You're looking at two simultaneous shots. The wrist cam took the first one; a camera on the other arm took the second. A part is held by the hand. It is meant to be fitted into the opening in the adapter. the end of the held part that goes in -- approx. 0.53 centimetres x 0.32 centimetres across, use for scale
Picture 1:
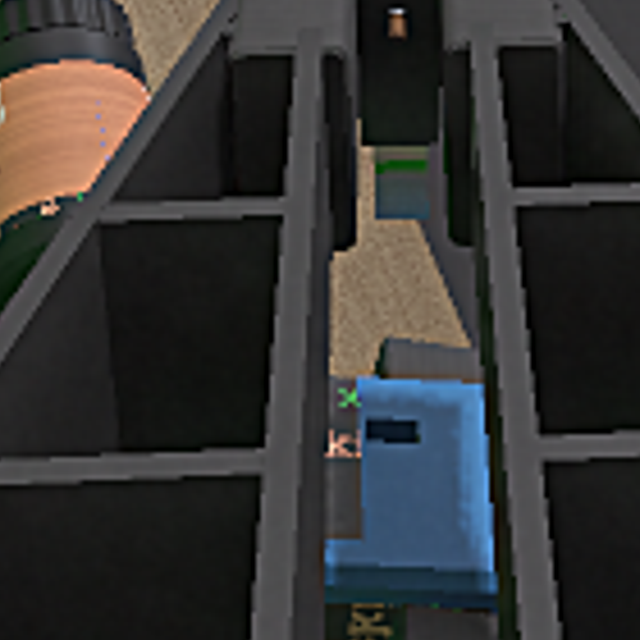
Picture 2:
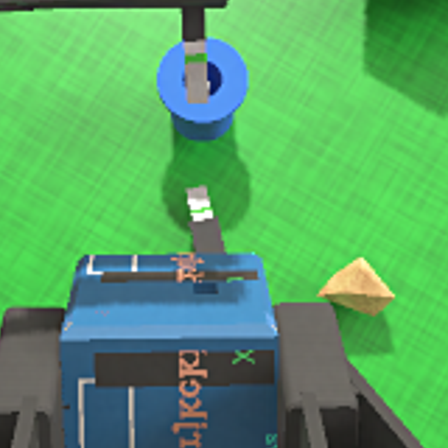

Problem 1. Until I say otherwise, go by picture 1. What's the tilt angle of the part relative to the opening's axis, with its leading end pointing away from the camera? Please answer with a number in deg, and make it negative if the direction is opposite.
4
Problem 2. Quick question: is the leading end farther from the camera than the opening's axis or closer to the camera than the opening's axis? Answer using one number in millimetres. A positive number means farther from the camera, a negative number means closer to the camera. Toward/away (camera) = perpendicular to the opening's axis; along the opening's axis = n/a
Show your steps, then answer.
Picture 1: leading end at [402, 210], opening at [392, 430]
Picture 2: leading end at [198, 102], opening at [205, 288]
Let g be the gap along the axis, d the offset away from picture 1's camera, and s the offset to the right in picture 1
s ≈ -2.3 mm
In picture 1 it looks 21.2 mm out along the axis: 0.77 g + 0.64 d = 21.2
In picture 2 it looks -0.9 mm across the axis (right is positive): 0.99 d - 0.11 s = -0.9
Solving: g = 28.5 mm, d = -1.2 mm
=> -1.2
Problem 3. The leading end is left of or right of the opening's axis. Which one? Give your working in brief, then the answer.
Leading end at [402, 210], opening at [392, 430]
Gap along the axis ≈ 28.5 mm
Pushed straight in, it lands at [369, 435]
Its miss has a component of 21.8 px left
Scale that way ≈ 9.46 px/mm
Offset = 21.8 / 9.46 = 2.3 mm
=> left
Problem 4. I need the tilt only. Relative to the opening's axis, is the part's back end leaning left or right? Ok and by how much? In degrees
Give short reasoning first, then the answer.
Leading end at [402, 210]
20 mm back along its center line: [397, 41]
If it were straight, that would be at [427, 37]
The difference has a component of 28.3 px left
At about 10.42 px/mm, that's 28.3 / 10.42 = 2.7 mm
Its back end leans asin(2.7 / 20) = 8° that way, so its leading end points right
=> left, 8°
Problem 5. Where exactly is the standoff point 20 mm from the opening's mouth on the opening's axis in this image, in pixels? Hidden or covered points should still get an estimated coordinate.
[415, 276]
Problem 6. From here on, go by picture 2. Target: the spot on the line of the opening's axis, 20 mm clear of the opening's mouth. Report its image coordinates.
[204, 162]
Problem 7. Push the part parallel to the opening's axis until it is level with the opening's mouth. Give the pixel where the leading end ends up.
[199, 283]
